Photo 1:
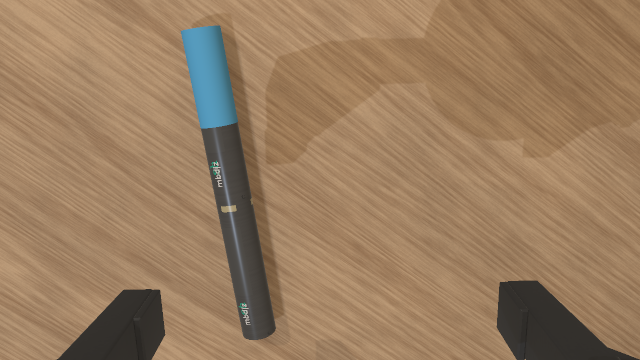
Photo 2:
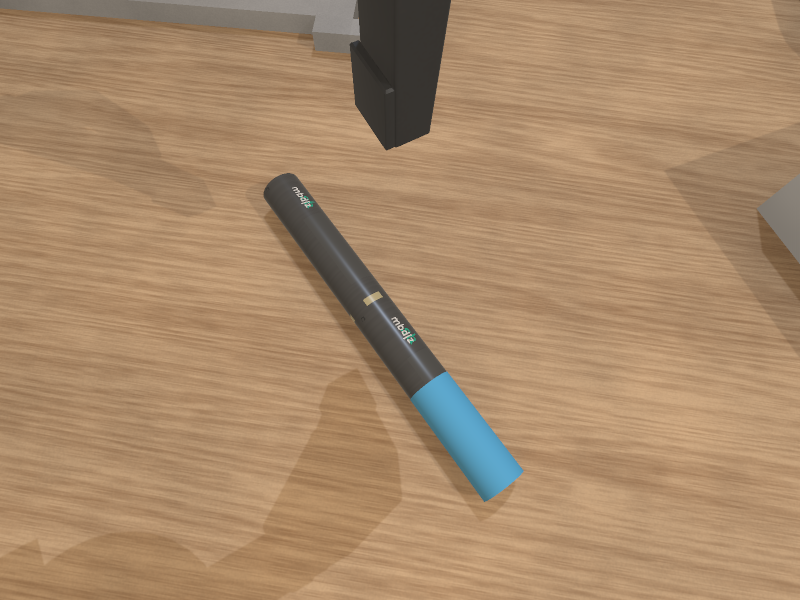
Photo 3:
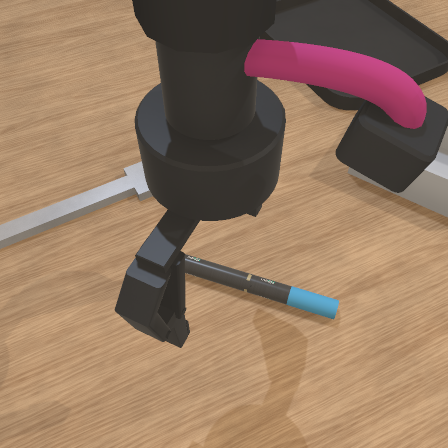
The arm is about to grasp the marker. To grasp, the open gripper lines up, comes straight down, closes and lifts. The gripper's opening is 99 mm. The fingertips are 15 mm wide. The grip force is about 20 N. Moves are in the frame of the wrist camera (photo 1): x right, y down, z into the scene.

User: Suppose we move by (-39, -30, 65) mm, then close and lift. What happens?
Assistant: The fingers miss it, and close on air.

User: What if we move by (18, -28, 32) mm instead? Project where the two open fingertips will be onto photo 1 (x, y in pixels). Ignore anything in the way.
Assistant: (241, 210) and (518, 203)

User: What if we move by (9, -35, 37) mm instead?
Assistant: (217, 192) and (486, 186)
